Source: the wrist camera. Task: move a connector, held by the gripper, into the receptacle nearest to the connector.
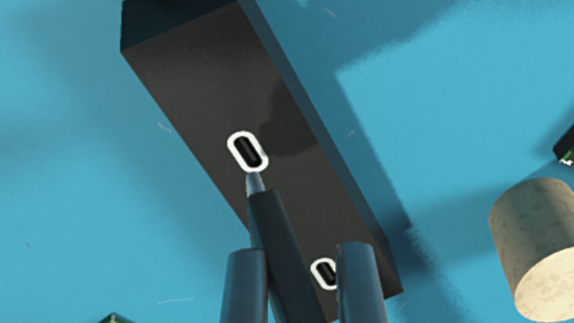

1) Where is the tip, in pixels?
(253, 186)

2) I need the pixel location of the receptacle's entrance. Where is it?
(248, 152)

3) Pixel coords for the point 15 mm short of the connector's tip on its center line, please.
(275, 251)

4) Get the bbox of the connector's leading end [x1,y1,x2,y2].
[245, 170, 260, 203]

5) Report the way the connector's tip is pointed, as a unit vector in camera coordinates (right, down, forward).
[-0.33, -0.54, 0.77]

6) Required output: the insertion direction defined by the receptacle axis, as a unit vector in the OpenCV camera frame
[-0.20, -0.54, 0.81]

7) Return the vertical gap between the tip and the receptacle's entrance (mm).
9.0

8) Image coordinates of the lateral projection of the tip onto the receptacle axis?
(253, 186)

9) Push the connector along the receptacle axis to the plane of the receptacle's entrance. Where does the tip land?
(248, 152)

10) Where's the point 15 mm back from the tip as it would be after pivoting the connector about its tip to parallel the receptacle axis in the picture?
(262, 253)

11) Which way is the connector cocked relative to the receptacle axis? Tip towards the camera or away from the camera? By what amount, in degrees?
1.5 degrees towards

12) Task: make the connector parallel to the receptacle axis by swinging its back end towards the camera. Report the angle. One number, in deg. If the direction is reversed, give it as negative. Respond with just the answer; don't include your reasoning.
1.5

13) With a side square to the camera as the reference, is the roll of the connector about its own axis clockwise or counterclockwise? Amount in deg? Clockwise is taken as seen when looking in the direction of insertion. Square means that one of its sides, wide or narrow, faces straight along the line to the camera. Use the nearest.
10.0 degrees clockwise

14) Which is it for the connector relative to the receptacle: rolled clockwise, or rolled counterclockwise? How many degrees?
21.1 degrees clockwise

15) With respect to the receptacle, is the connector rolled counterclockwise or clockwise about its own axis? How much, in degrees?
21.1 degrees clockwise

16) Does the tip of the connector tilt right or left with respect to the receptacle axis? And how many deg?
7.8 degrees left

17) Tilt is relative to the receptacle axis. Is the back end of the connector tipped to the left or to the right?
right
